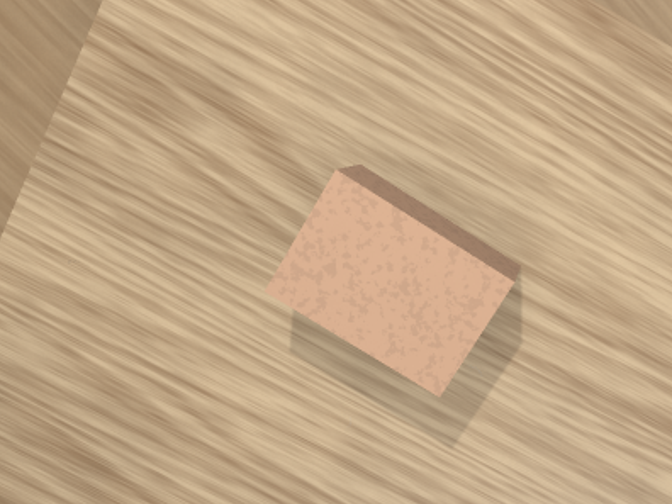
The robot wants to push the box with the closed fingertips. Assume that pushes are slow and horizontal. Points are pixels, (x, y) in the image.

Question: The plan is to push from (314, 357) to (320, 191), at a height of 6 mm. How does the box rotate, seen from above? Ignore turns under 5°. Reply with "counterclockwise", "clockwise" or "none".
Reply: clockwise
